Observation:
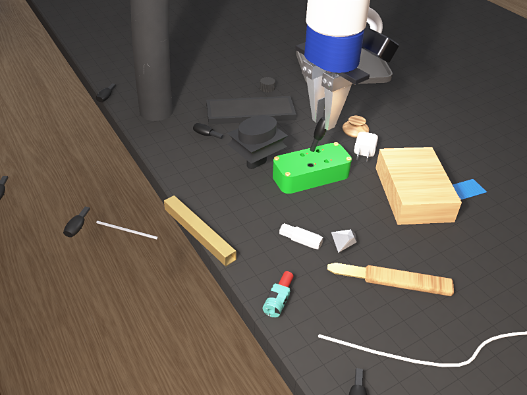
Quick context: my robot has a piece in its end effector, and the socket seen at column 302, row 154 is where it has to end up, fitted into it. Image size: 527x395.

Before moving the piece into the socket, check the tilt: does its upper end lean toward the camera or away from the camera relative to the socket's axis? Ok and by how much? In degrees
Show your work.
Tip at x=312, y=150
30 mm back along its center line: x=320, y=129
If it were straight, that would be at x=314, y=130
The difference has a component of 3.1 px away from the camera
At about 0.47 px/mm, that's 3.1 / 0.47 = 6.6 mm
Its upper end leans asin(6.6 / 30) = 13° that way, so its tip points toward the camera
Answer: away, 13°
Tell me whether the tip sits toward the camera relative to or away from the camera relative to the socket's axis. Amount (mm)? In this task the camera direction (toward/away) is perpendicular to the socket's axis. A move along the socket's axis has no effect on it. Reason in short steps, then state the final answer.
Tip at x=312, y=150, socket at x=302, y=154
Gap along the axis ≈ 8.8 mm
Pushed straight in, it lands at x=311, y=156
Its miss has a component of 0.6 px toward the camera
Scale that way ≈ 0.49 px/mm
Offset = 0.6 / 0.49 = 1.2 mm
Answer: toward, 1.2 mm
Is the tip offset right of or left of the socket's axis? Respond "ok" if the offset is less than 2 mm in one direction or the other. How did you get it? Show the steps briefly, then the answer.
Tip at x=312, y=150, socket at x=302, y=154
Gap along the axis ≈ 8.8 mm
Pushed straight in, it lands at x=311, y=156
Its miss has a component of 8.9 px right
Scale that way ≈ 0.8 px/mm
Offset = 8.9 / 0.8 = 11.1 mm
Answer: right
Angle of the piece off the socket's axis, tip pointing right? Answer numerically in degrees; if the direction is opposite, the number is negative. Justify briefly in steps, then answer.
Tip at x=312, y=150
30 mm back along its center line: x=320, y=129
If it were straight, that would be at x=314, y=130
The difference has a component of 6.5 px right
At about 0.83 px/mm, that's 6.5 / 0.83 = 7.8 mm
Its upper end leans asin(7.8 / 30) = 15° that way, so its tip points left
Answer: -15
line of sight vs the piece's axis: 67°
